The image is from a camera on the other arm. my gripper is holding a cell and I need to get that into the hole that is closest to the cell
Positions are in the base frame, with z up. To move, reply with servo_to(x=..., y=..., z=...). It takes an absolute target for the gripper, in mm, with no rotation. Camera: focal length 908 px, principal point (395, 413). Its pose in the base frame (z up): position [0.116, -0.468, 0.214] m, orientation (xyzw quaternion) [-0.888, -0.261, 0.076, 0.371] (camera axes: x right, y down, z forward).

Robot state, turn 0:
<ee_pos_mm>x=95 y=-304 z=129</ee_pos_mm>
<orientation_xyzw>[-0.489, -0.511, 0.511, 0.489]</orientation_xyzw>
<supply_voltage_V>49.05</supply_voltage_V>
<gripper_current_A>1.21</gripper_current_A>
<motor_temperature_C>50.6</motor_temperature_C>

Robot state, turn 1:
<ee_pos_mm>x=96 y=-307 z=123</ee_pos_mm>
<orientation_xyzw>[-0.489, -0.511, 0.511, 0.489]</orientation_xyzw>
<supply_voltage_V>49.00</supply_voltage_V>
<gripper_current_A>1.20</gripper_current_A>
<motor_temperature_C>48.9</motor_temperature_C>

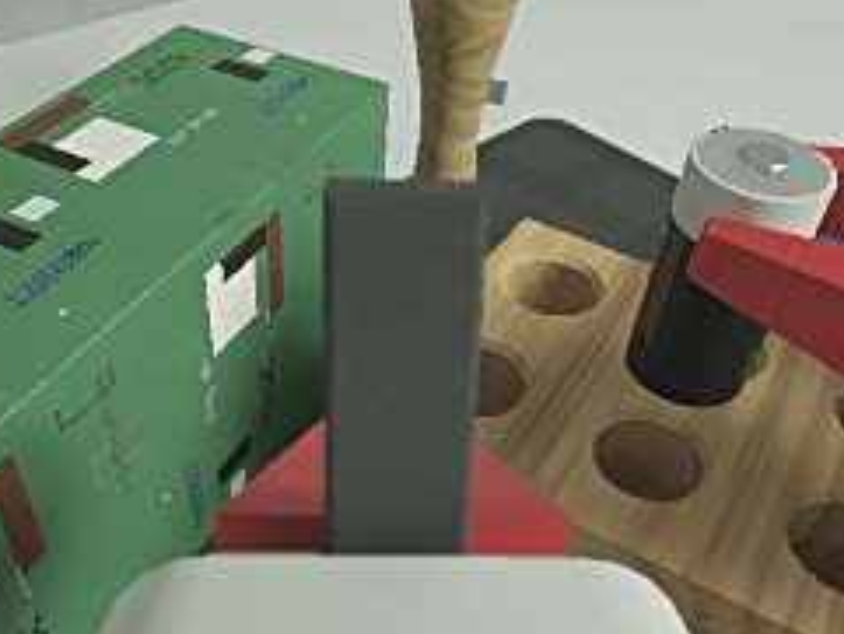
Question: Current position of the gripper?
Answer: x=96 y=-307 z=123

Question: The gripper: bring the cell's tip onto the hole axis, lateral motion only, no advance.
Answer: servo_to(x=96, y=-307, z=123)
